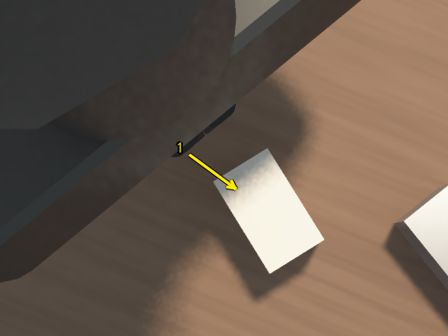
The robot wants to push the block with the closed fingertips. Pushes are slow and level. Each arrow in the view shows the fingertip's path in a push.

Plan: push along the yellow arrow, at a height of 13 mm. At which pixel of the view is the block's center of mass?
(270, 212)

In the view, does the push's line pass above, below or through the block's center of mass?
Through it

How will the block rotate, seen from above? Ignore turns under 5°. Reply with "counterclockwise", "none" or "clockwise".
none
